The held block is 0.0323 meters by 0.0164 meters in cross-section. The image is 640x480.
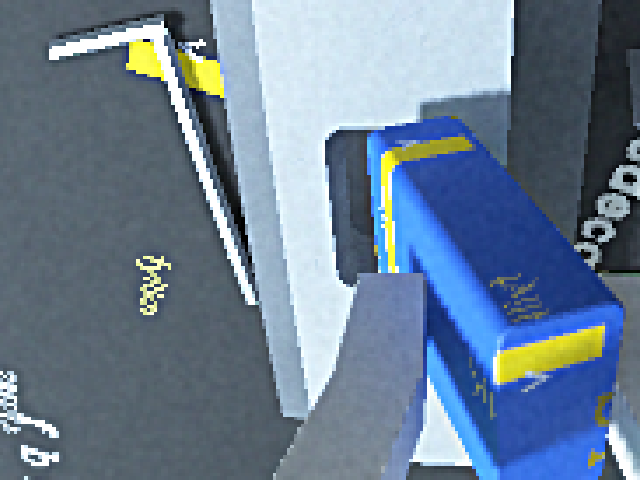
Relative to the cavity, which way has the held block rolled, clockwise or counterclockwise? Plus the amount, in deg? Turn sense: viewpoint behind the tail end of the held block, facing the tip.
counterclockwise, 1 deg
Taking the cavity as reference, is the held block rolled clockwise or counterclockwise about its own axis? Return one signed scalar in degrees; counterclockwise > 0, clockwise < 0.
1
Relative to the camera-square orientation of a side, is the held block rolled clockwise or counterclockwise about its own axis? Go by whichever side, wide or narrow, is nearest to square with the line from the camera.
clockwise
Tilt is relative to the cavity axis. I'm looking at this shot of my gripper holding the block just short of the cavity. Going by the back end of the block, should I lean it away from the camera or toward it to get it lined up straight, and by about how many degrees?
Away from the camera, 9°
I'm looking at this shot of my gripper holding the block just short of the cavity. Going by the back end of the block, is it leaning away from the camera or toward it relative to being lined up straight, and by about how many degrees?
Toward the camera, 9°
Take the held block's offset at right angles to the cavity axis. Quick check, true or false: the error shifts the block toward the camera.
True
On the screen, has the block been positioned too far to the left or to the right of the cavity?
It has been positioned too far to the right.
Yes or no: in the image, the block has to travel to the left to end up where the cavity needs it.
Yes
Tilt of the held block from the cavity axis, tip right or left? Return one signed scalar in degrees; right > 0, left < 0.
-22
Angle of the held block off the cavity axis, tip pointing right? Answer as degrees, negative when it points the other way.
-22
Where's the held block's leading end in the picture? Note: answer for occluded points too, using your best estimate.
(418, 205)
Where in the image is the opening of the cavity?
(385, 215)
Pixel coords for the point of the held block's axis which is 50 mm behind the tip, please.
(540, 392)
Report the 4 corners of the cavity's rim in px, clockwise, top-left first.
(322, 127), (440, 129), (441, 293), (338, 288)
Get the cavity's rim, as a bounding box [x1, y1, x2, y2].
[322, 127, 441, 293]
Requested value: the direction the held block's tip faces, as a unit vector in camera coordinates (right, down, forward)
[-0.35, -0.60, 0.72]
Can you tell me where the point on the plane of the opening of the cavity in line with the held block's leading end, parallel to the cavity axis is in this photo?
(421, 189)
